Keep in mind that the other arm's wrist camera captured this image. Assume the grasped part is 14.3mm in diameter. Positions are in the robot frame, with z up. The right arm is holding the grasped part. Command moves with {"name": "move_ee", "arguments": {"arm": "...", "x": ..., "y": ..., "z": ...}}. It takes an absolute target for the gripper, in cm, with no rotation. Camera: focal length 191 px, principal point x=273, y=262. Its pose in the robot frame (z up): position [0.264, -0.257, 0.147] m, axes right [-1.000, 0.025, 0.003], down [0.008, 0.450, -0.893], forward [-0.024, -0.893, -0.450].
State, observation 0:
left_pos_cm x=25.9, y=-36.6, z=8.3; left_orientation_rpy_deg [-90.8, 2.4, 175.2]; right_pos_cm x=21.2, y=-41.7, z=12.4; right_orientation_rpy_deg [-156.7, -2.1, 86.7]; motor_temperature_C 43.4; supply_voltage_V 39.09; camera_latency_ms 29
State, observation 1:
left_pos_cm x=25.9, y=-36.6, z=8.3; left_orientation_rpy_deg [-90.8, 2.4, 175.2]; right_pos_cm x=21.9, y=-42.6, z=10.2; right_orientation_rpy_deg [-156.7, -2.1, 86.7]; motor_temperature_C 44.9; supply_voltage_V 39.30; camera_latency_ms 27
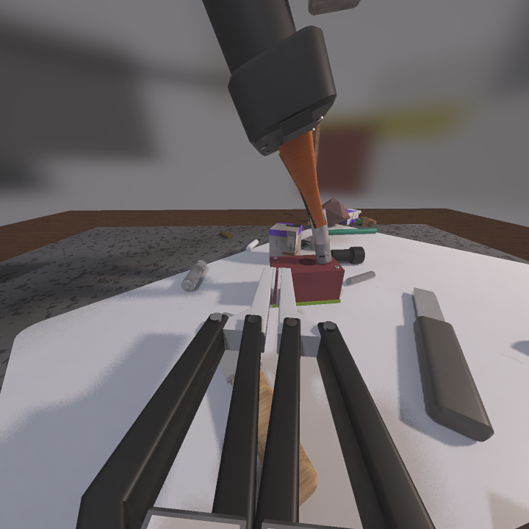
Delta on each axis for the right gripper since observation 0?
x=0.7, y=-0.9, z=-2.2
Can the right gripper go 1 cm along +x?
{"name": "move_ee", "arguments": {"arm": "right", "x": 22.9, "y": -42.6, "z": 10.2}}
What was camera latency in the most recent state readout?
27 ms
